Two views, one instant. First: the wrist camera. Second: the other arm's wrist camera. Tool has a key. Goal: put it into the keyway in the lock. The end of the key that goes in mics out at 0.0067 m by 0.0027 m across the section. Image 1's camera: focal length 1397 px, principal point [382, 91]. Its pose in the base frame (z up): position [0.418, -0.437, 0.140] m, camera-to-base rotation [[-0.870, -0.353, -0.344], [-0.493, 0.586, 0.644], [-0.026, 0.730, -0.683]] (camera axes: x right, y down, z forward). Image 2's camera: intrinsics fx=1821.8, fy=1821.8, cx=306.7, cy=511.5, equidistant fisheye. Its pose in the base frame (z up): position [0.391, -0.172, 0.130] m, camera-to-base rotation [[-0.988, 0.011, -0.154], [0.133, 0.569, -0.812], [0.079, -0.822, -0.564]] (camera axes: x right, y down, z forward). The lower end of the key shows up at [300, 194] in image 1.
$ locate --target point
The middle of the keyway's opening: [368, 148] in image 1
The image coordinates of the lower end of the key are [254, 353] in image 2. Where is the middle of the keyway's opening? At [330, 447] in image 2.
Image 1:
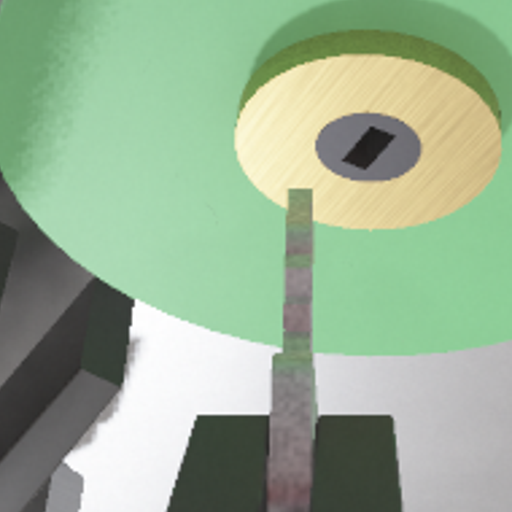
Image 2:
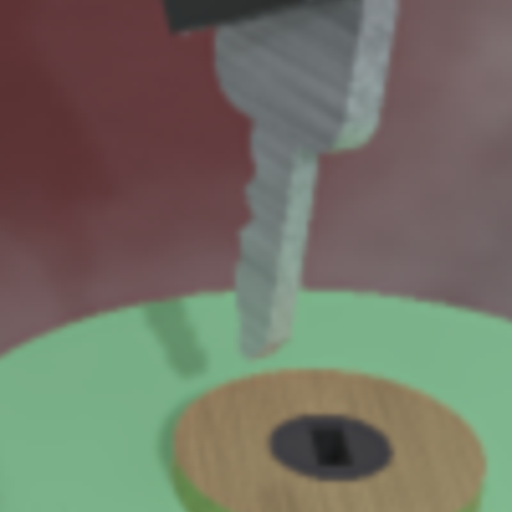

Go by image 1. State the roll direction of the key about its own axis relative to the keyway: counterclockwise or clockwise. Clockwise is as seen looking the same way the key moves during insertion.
counterclockwise

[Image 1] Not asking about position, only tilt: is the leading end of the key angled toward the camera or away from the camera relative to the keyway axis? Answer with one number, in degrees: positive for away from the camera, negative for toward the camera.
-1.4

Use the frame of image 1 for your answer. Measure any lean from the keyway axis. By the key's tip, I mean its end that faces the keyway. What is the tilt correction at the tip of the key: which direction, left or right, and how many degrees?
Right, 3.1°

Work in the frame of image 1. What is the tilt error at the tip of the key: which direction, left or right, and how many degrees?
Left, 3.1°

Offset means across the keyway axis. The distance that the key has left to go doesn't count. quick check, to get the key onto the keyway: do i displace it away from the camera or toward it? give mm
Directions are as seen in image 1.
away from the camera, 3.8 mm

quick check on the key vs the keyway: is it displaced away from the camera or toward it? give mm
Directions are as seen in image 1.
toward the camera, 3.8 mm

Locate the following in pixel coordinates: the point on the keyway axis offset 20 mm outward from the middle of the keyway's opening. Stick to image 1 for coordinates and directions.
[362, 286]

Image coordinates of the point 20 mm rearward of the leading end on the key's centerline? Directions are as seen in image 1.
[297, 350]

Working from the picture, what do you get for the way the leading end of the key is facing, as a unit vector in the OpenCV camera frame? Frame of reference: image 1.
[-0.03, -0.75, 0.66]

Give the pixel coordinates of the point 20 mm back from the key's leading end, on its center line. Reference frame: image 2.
[281, 166]

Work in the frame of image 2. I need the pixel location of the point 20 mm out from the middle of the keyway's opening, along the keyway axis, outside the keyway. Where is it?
[348, 270]

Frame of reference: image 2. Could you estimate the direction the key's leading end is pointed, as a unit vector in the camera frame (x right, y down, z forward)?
[-0.14, 0.82, 0.55]

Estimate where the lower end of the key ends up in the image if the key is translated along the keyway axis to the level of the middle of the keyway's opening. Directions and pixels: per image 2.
[247, 446]

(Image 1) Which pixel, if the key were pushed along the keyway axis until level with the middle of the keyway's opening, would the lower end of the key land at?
[306, 123]
